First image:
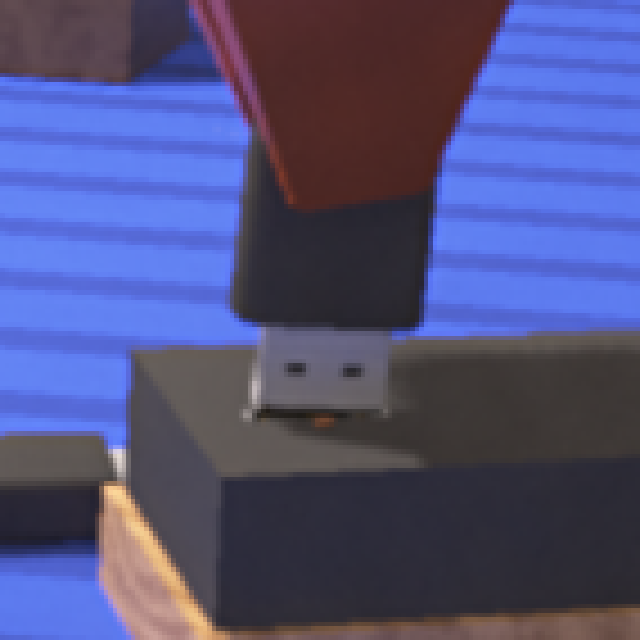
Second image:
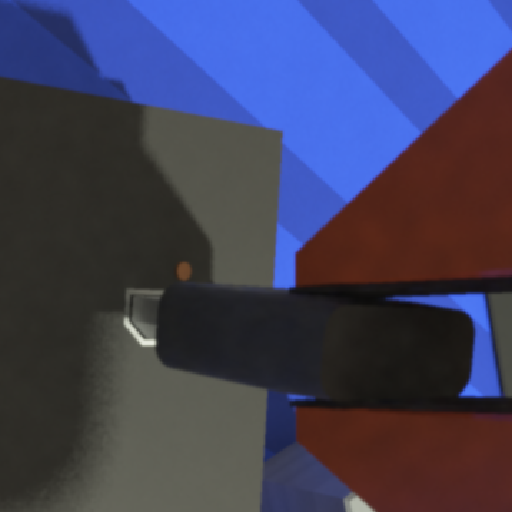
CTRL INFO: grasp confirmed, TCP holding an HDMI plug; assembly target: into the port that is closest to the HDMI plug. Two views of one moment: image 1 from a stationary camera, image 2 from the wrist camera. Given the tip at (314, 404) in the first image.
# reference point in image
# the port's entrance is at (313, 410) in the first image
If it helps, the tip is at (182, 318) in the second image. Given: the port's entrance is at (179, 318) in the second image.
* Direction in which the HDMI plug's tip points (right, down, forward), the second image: [-0.62, -0.12, 0.78]
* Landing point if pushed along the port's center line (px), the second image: (178, 317)
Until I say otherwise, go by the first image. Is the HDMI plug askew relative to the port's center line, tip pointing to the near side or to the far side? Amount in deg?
Near side, 3.0°
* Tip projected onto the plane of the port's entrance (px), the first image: (314, 410)
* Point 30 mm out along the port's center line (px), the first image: (326, 137)
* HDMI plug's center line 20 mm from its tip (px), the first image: (336, 221)
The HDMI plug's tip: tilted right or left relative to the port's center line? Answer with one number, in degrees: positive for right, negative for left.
-4.0
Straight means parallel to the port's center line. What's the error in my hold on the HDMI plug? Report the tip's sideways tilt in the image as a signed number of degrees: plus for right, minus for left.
-4.0°
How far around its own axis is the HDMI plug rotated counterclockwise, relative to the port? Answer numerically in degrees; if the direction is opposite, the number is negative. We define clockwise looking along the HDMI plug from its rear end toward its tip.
0.0
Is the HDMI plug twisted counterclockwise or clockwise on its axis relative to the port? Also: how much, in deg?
0.0°
